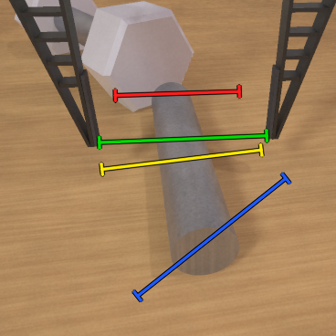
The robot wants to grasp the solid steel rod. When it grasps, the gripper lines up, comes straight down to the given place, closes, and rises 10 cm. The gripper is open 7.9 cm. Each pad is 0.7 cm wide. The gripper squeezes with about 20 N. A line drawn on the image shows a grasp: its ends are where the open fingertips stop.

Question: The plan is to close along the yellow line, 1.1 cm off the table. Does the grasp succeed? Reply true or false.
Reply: true
